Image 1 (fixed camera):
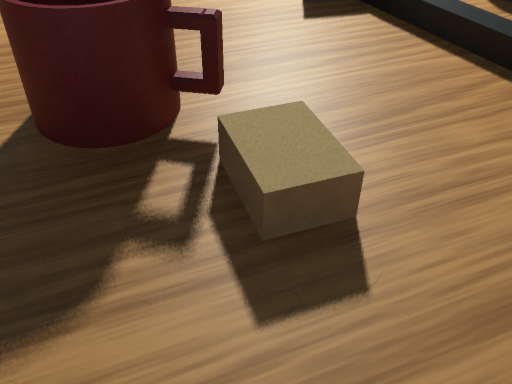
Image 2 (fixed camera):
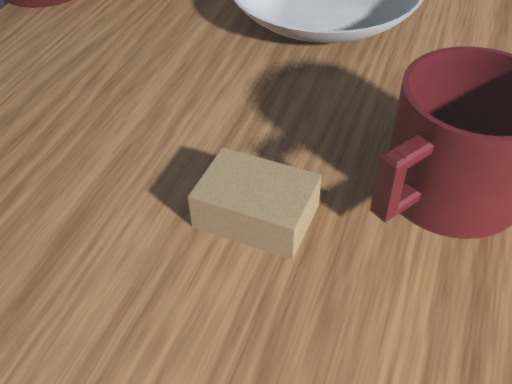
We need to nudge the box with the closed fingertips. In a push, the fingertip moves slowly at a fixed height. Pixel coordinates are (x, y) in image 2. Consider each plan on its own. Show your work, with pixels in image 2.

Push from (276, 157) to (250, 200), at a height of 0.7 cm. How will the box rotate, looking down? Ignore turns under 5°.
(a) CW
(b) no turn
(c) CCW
Center of mass: (256, 201)
Looking along the push, its line passes 0.5 cm right of the center of mass.
Pushing on the right turns it counterclockwise.
Answer: c

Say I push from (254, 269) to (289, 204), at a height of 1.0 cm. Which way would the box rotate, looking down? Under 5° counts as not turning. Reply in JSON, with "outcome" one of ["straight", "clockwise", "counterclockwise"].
Center of mass: (256, 201)
Looking along the push, its line passes 1.8 cm right of the center of mass.
Pushing on the right turns it counterclockwise.
Answer: {"outcome": "counterclockwise"}

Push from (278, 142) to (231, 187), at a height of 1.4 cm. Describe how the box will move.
Center of mass: (256, 201)
Looking along the push, its line passes 1.9 cm right of the center of mass.
Pushing on the right turns it counterclockwise.
Answer: It slides, and turns counterclockwise by about 35° (seen from above).

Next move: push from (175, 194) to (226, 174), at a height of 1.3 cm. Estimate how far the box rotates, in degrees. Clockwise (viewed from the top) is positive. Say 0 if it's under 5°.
Center of mass: (256, 201)
Looking along the push, its line passes 3.0 cm left of the center of mass.
Pushing on the left turns it clockwise.
Answer: 24

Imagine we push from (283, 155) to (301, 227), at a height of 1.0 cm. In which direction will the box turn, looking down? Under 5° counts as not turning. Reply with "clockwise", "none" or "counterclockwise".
Center of mass: (256, 201)
Looking along the push, its line passes 2.4 cm left of the center of mass.
Pushing on the left turns it clockwise.
Answer: clockwise

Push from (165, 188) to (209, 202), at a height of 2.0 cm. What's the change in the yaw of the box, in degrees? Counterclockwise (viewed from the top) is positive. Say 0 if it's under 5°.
Center of mass: (256, 201)
Looking along the push, its line passes 1.7 cm right of the center of mass.
Pushing on the right turns it counterclockwise.
Answer: 9
